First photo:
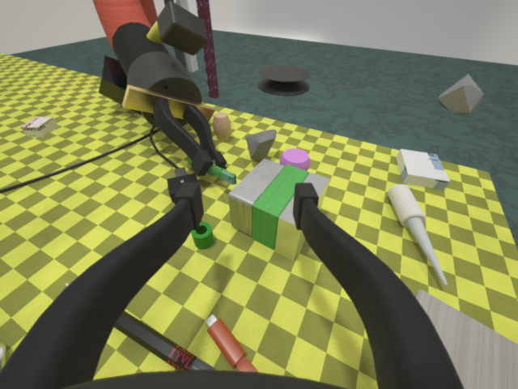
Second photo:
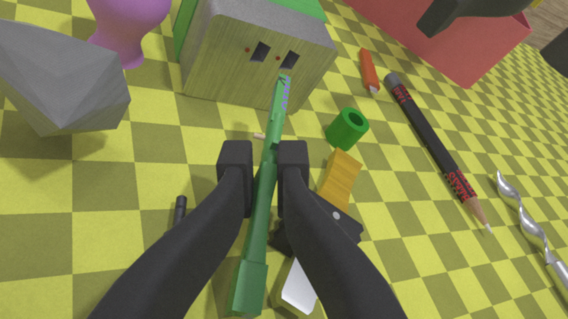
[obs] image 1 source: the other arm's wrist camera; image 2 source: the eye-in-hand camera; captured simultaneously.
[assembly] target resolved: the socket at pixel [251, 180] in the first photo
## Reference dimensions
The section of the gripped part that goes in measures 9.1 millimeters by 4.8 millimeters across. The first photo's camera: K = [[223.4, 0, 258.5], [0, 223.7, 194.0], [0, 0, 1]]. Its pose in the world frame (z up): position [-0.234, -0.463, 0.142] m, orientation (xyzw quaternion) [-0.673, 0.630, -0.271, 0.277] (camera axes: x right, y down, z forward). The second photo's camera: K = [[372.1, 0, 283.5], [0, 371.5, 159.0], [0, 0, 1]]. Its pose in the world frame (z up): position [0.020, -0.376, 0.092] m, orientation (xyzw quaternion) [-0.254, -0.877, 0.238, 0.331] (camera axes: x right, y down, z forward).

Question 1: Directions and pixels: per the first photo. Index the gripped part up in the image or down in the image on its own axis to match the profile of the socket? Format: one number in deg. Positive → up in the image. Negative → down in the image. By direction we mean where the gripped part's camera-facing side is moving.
-13

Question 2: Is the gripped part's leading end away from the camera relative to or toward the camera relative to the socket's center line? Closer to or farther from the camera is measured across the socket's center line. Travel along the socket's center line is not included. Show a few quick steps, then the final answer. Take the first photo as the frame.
The first photo: tip at (234, 180), socket at (251, 180)
The second photo: tip at (282, 81), socket at (260, 53)
Let g be the gap along the axis, d the offset away from the first photo's camera, and s the offset downward in the first photo
s ≈ 5.4 mm
In the first photo it looks 14.0 mm out along the axis: 0.91 g - 0.41 d + 0.01 s = 14.0
In the second photo it looks 4.9 mm across the axis (right is positive): -0.99 d + 0.14 s = 4.9
Solving: g = 13.4 mm, d = -4.2 mm
Answer: toward

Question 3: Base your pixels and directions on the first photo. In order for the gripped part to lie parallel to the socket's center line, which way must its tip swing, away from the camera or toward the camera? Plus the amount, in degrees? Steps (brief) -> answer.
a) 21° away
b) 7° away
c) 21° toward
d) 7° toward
Tip at (234, 180)
30 mm back along its center line: (216, 170)
If it were straight, that would be at (207, 169)
The difference has a component of 6.7 px away from the camera
At about 0.62 px/mm, that's 6.7 / 0.62 = 10.8 mm
Its rear end leans asin(10.8 / 30) = 21° that way, so its tip points toward the camera
Answer: a
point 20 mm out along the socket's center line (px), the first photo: (232, 173)
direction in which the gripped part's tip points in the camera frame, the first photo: [0.66, 0.35, -0.67]
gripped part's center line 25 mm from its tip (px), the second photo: (273, 135)
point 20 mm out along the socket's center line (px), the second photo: (271, 89)
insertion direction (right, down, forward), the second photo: [-0.23, -0.81, 0.54]
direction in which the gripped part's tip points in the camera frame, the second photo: [0.13, -0.86, 0.50]
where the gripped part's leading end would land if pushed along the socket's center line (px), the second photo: (274, 58)
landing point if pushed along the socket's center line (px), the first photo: (247, 185)
